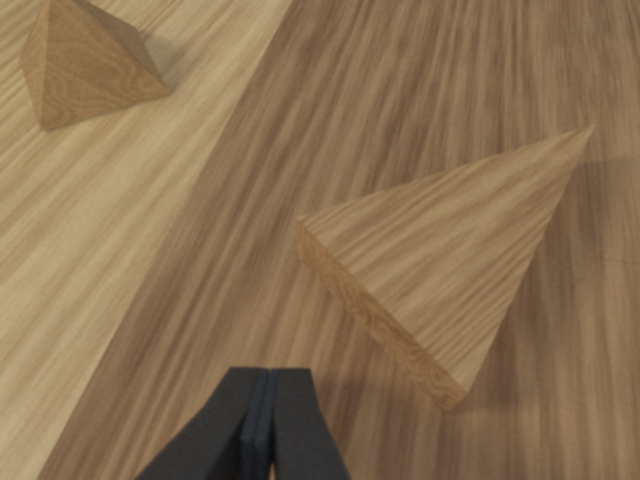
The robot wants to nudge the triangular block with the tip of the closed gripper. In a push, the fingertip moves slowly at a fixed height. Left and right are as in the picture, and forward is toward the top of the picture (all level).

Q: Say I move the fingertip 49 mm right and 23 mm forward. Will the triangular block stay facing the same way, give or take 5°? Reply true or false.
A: false

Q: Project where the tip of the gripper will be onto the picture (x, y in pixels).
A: (447, 312)

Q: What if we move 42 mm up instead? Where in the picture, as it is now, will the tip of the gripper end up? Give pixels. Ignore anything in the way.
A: (256, 326)

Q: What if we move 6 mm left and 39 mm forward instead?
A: (258, 261)
